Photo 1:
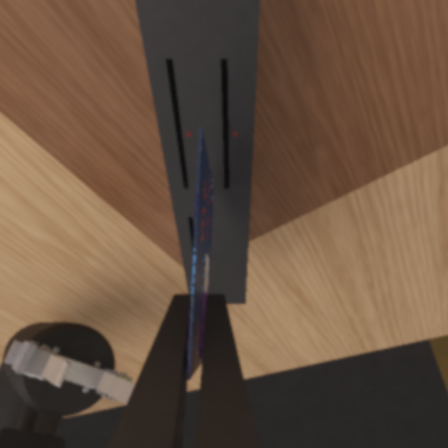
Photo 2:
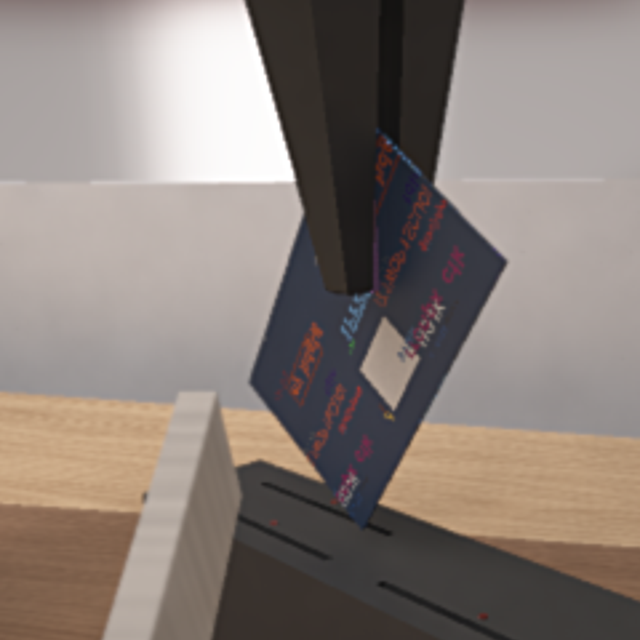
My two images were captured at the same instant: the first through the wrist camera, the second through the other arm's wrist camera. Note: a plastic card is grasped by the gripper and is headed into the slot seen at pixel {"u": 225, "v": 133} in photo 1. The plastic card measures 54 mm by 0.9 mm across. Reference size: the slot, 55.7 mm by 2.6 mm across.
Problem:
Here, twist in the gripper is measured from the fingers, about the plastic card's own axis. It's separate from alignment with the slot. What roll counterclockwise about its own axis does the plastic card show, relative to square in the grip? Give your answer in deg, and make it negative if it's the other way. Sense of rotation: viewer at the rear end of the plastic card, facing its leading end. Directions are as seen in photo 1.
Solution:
1

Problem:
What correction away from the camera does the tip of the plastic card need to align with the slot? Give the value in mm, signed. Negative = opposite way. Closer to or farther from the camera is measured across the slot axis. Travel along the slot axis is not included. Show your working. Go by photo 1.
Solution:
Photo 1: leading end at [208, 161], slot at [225, 133]
Photo 2: leading end at [303, 453], slot at [322, 506]
Let g be the gap along the axis, d the offset away from photo 1's camera, and s the offset to the right in photo 1
s ≈ -6.9 mm
In photo 1 it looks 10.6 mm out along the axis: 0.46 g + 0.88 d + 0.04 s = 10.6
In photo 2 it looks 14.2 mm out along the axis: 0.93 g - 0.31 d + 0.2 s = 14.2
Solving: g = 17.8 mm, d = 3.1 mm
Answer: -3.1

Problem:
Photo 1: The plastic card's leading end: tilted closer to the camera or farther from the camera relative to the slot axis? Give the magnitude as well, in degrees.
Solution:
closer, 35°

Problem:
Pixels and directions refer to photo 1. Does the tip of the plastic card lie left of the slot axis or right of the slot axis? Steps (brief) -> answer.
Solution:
Leading end at [208, 161], slot at [225, 133]
Gap along the axis ≈ 17.7 mm
Pushed straight in, it lands at [209, 139]
Its miss has a component of 15.6 px left
Scale that way ≈ 2.26 px/mm
Offset = 15.6 / 2.26 = 6.9 mm
Answer: left

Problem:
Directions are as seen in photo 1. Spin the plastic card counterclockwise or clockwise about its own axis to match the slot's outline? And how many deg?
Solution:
0°

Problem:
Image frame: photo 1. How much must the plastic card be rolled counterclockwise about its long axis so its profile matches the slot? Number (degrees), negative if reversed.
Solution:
0

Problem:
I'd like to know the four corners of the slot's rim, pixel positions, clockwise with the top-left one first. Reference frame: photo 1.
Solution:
[220, 58], [227, 58], [229, 188], [224, 188]

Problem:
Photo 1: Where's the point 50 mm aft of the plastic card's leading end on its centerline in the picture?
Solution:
[202, 281]

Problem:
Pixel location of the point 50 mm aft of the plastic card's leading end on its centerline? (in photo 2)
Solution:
[363, 310]

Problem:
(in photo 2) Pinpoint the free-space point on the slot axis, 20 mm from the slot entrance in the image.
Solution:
[319, 437]

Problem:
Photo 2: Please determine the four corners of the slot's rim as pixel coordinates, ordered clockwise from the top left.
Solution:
[259, 484], [266, 481], [395, 533], [387, 536]

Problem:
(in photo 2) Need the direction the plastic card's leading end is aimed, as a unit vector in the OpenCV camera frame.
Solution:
[-0.35, 0.62, 0.70]

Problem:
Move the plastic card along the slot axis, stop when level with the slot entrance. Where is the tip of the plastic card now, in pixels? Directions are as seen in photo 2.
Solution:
[307, 516]
